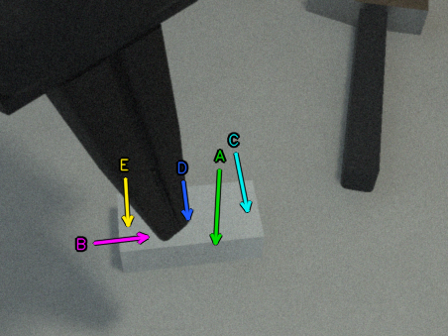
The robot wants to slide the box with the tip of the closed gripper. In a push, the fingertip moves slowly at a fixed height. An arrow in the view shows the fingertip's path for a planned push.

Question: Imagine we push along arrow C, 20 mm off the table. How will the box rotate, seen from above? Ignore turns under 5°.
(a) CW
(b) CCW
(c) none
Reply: a
